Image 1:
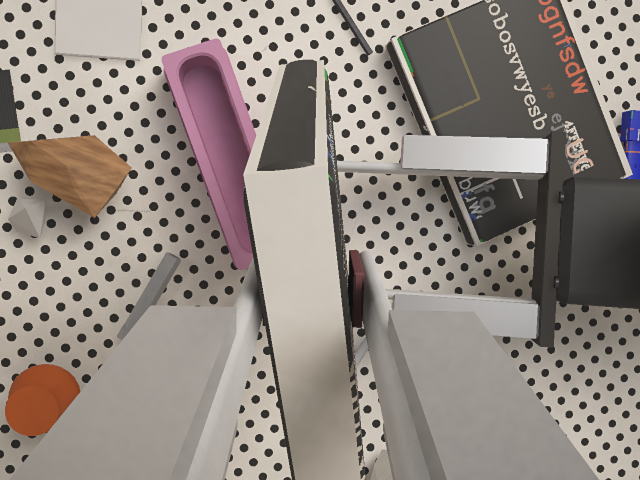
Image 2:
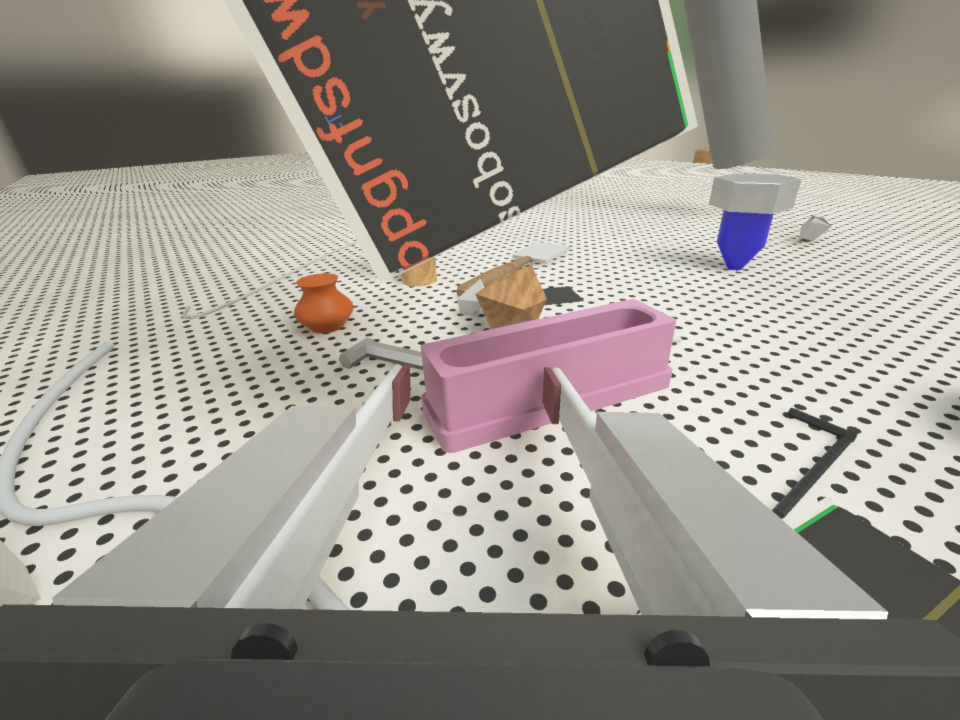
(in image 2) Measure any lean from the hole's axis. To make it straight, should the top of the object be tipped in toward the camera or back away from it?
It should be tipped 2 degrees in toward the camera.
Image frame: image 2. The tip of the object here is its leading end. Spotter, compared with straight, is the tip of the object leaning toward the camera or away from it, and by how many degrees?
Toward the camera, 2°
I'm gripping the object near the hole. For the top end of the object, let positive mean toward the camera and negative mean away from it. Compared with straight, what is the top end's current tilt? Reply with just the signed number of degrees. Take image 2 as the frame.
-2
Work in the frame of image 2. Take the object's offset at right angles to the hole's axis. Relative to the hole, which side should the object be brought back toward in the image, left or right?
Right
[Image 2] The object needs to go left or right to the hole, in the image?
Right
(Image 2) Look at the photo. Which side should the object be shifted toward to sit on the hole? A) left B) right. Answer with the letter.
B
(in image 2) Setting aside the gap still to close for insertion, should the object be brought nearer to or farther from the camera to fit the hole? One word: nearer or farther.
farther
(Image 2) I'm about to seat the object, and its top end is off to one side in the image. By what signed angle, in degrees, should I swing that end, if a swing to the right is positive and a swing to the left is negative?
23°
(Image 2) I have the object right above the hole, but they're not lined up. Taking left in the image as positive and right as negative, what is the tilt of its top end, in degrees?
23°
